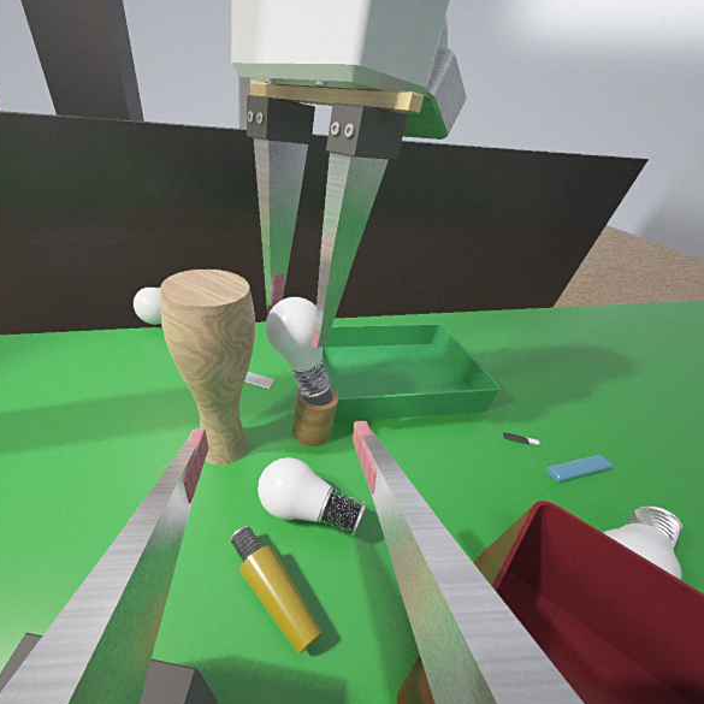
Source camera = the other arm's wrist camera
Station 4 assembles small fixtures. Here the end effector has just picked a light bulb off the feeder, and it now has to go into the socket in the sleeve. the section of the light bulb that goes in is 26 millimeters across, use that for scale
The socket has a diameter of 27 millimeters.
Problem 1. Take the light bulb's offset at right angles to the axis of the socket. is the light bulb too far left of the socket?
yes
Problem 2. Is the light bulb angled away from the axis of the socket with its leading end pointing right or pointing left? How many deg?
23° right
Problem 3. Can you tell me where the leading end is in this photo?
[315, 388]
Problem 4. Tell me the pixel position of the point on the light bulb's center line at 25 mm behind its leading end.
[306, 362]
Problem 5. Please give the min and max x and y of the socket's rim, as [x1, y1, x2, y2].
[301, 384, 333, 405]
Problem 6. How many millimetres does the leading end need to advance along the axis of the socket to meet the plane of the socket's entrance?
6.6 mm
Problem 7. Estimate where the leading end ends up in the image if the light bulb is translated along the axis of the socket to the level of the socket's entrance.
[314, 394]
